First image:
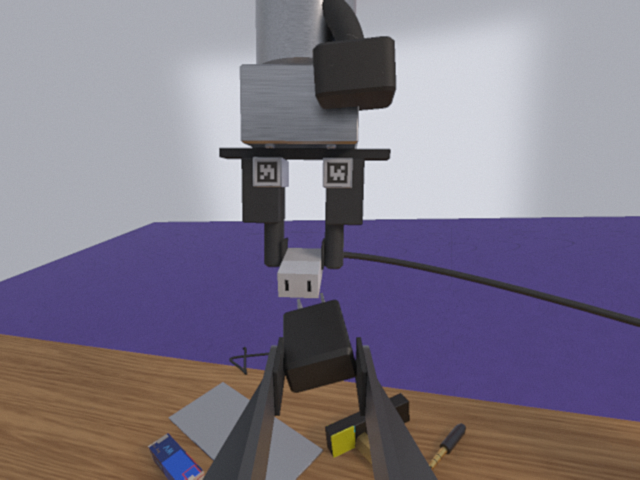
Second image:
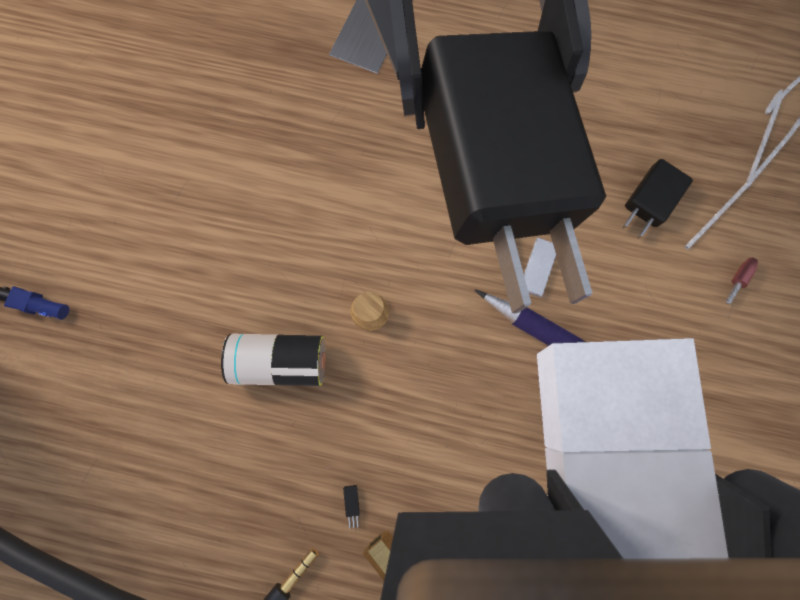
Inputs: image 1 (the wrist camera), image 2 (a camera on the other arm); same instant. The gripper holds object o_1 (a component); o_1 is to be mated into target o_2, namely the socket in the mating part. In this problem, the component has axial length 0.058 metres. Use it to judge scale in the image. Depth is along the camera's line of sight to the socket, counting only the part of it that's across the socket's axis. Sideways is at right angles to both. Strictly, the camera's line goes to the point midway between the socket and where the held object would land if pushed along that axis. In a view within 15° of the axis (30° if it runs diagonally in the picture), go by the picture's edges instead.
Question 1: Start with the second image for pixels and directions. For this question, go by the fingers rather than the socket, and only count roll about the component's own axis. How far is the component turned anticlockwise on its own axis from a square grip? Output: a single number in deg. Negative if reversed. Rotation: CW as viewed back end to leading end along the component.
14
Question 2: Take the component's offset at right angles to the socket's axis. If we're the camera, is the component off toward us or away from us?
away from us
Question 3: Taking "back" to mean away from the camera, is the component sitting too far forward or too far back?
too far back
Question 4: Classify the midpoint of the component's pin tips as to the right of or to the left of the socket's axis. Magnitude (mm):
left, 9.1 mm
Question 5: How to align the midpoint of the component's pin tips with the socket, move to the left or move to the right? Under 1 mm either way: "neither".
right
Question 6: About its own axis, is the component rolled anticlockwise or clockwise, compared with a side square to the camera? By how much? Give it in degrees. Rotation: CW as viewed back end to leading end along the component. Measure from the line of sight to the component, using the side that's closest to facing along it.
anticlockwise, 28 deg
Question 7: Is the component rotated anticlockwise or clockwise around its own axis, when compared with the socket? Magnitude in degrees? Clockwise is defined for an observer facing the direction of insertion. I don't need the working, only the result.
anticlockwise, 14 deg
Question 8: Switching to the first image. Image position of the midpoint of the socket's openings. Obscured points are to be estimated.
[297, 285]
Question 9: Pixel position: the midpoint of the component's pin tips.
[311, 300]
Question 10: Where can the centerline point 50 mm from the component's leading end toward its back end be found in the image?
[319, 360]
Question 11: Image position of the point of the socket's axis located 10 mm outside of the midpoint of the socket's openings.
[295, 294]
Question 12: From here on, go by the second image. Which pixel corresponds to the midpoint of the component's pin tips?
[551, 304]
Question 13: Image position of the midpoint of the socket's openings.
[608, 346]
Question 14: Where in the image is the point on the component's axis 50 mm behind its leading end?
[491, 85]
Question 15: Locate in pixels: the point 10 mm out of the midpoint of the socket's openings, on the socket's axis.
[601, 293]
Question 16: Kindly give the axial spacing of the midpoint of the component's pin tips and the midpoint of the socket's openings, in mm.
9.0 mm
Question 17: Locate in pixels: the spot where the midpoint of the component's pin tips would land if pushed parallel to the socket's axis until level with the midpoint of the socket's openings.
[556, 351]
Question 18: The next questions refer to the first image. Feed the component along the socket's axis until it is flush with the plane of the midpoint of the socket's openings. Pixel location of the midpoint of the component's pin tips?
[312, 292]
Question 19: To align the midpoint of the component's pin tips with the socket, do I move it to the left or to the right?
left
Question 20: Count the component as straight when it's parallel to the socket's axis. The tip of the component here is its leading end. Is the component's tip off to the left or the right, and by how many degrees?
The left, 9°
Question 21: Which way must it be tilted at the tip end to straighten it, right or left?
right
